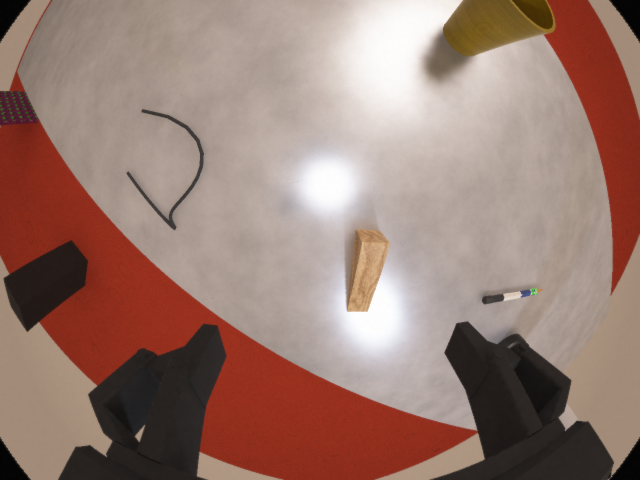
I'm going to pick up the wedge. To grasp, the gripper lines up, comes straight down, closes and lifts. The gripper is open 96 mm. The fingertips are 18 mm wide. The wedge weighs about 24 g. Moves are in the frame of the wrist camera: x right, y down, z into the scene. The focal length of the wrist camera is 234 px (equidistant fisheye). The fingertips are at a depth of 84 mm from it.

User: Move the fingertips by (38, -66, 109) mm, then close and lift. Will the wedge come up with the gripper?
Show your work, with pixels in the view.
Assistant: Open fingertips: (317, 210) and (425, 214)
Their height above the table: 13 mm
Way in: clear.
Between the pads: nothing. They close 10 mm to the side of it.
Answer: No

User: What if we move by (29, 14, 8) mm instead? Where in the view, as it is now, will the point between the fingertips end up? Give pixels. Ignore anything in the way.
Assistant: (402, 363)

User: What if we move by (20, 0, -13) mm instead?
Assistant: (402, 361)

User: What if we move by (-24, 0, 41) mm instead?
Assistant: (291, 316)

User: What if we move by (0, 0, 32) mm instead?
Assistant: (336, 321)
